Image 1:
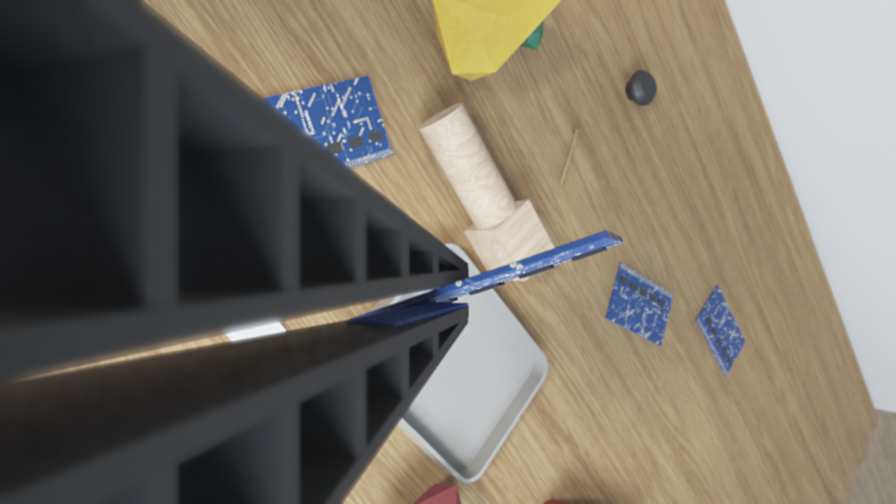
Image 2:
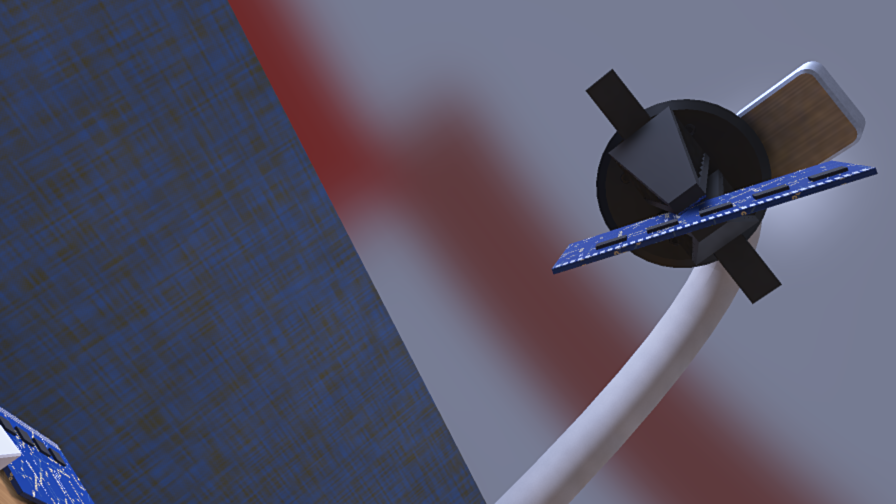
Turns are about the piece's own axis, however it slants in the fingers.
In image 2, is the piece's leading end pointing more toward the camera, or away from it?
toward

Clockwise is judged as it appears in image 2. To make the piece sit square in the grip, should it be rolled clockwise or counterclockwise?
counterclockwise

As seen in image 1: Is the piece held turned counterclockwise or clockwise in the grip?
counterclockwise

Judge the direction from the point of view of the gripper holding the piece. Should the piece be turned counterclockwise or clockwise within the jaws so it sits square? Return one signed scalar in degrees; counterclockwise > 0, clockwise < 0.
-19
